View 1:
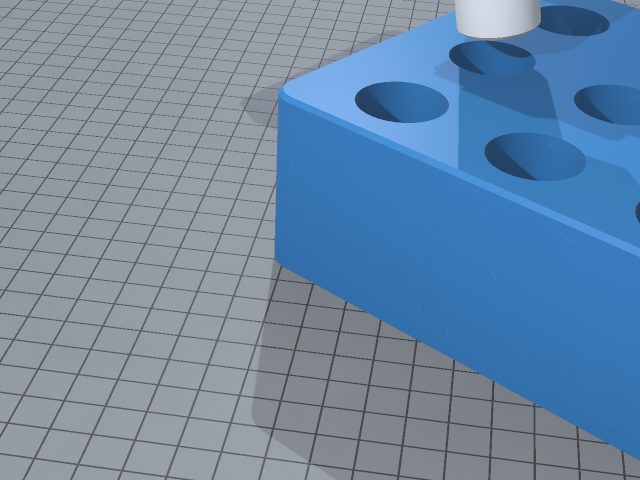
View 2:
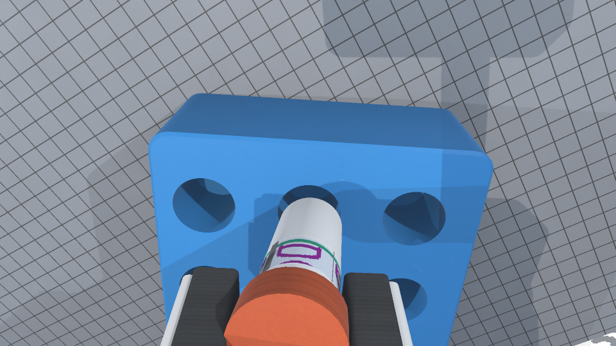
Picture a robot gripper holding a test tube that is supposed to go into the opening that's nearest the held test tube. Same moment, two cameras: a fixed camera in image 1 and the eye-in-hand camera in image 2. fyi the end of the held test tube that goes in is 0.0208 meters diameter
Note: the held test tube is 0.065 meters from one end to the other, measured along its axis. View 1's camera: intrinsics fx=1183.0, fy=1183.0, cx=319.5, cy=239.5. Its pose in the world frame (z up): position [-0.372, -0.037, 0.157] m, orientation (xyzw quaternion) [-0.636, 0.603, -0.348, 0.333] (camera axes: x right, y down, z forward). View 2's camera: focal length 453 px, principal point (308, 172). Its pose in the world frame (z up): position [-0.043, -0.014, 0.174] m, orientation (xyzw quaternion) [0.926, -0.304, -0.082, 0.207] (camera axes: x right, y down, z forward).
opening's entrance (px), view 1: (492, 57)
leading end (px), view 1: (498, 27)
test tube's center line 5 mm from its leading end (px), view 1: (497, 7)
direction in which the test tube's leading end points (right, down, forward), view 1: [0.14, 0.87, 0.47]
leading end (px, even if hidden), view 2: (310, 226)
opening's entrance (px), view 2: (308, 212)
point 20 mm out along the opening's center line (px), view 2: (307, 246)
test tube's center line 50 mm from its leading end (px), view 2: (293, 308)
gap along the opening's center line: 8.1 mm
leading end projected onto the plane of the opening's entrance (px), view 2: (311, 213)
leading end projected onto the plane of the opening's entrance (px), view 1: (495, 57)

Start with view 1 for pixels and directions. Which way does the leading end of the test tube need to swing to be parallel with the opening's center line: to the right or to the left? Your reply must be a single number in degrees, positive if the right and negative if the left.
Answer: -10.7

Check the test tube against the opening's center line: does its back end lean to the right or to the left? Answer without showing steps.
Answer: left

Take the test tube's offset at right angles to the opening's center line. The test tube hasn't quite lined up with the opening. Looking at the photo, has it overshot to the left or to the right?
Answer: It has overshot to the right.

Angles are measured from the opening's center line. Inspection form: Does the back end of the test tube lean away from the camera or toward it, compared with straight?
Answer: The back end leans 2.1° away from the camera.

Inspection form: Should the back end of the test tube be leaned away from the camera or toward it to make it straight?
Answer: The back end should be leaned 2.1° toward the camera.

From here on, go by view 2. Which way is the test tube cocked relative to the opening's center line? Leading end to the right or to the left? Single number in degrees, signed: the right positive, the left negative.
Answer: +3.6

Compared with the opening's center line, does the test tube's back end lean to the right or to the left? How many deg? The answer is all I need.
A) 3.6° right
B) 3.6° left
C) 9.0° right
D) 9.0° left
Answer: B
